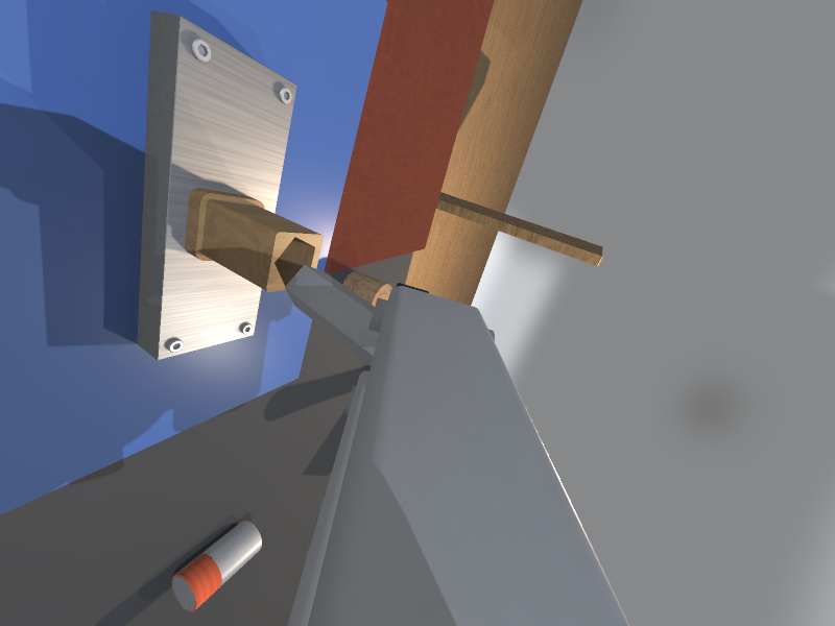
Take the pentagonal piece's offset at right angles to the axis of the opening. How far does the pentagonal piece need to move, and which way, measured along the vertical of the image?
5.4 mm toward the top

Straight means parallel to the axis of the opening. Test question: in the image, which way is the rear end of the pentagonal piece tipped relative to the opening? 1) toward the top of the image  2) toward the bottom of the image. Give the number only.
2

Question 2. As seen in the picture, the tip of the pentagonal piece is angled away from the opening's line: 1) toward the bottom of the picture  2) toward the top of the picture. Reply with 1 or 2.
2

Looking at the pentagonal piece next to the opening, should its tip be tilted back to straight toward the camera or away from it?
Its tip should be tilted back toward the camera.
